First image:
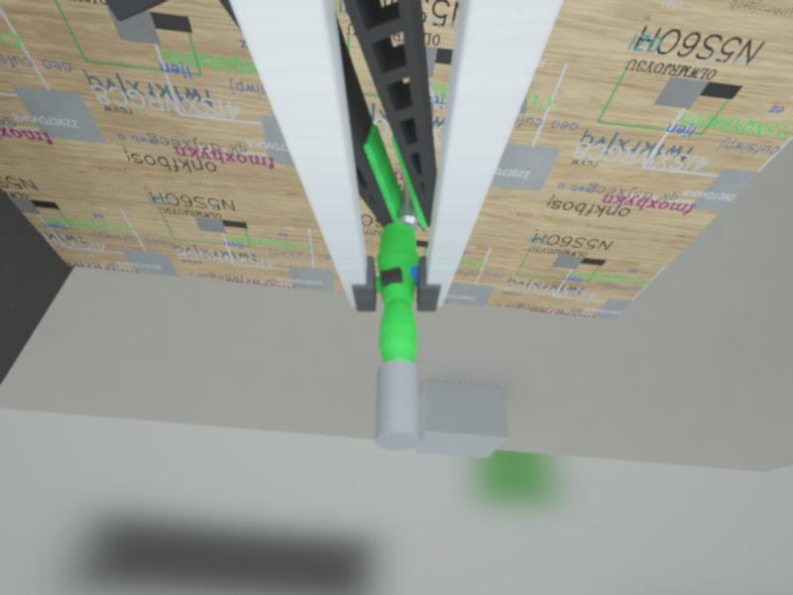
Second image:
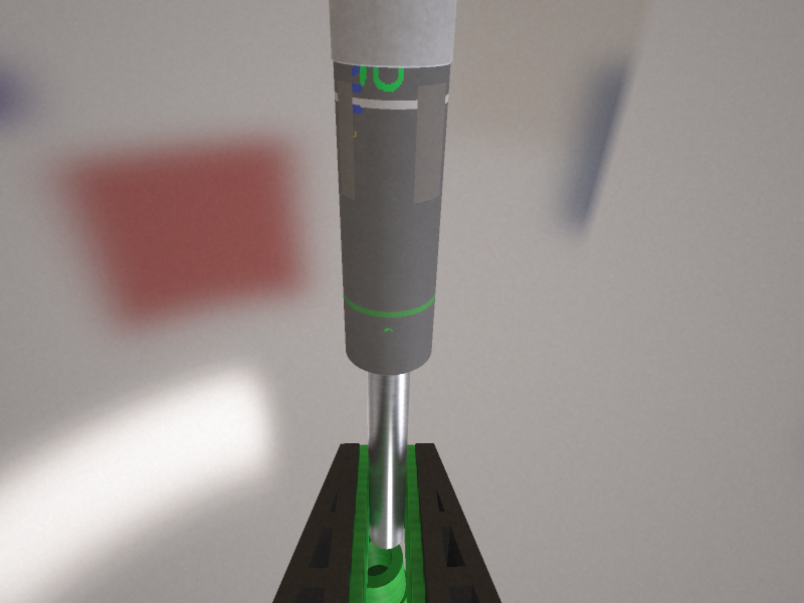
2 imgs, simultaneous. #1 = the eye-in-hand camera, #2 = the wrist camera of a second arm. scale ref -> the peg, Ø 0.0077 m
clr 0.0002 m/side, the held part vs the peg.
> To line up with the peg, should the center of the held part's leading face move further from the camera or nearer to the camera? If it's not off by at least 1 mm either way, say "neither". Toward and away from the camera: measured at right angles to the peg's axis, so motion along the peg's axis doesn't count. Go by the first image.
neither

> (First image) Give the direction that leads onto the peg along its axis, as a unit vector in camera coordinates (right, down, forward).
[0.08, -0.76, 0.64]

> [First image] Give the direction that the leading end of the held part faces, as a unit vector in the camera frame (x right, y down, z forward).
[0.00, -0.76, 0.65]

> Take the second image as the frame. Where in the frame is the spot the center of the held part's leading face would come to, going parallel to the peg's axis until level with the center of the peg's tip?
[374, 542]

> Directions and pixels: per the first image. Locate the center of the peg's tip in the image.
[407, 226]

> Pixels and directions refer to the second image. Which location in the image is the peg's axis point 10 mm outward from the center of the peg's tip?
[386, 563]

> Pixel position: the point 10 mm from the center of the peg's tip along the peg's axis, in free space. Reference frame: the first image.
[405, 244]

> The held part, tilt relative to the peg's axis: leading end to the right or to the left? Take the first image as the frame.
Left

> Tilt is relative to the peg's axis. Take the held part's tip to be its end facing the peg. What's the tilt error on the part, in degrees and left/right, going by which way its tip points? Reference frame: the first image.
5° left

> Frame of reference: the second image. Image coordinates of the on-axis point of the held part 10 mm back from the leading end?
[377, 581]

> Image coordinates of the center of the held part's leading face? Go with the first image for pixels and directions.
[397, 236]

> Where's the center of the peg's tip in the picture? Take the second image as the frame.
[386, 536]

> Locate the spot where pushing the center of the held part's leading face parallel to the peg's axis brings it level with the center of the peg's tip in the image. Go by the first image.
[399, 225]

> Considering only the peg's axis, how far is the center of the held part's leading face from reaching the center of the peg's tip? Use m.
0.0060 m

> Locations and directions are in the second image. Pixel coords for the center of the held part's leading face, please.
[374, 558]

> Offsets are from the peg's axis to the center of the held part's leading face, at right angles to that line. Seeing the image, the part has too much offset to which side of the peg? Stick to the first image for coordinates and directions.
The left

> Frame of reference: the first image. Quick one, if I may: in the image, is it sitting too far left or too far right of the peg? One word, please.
left

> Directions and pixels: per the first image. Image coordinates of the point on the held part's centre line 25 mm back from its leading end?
[398, 287]
